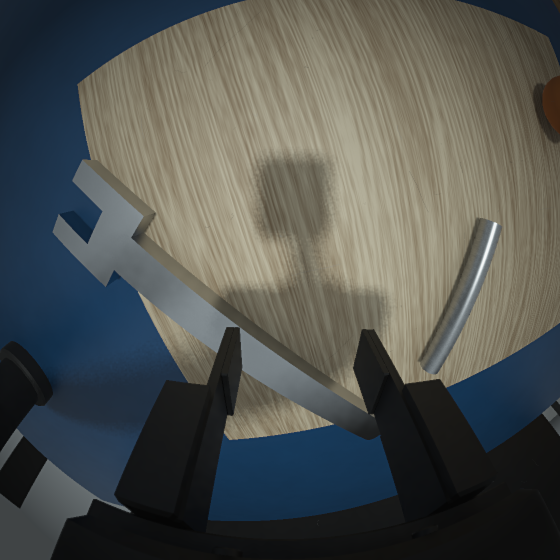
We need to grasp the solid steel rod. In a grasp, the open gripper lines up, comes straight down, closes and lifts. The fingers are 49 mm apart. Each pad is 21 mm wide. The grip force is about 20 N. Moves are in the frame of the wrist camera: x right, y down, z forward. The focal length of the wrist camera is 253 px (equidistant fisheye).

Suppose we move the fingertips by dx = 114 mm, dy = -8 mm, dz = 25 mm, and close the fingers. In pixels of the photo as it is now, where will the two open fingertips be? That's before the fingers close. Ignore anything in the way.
[446, 313] and [496, 311]

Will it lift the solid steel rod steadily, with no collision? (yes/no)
no
